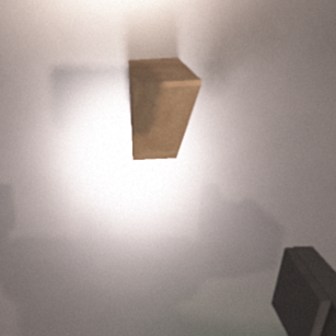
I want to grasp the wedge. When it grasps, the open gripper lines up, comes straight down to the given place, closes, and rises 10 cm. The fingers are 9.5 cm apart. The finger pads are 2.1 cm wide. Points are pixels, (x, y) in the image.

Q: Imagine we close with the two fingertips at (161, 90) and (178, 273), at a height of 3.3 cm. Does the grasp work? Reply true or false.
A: false
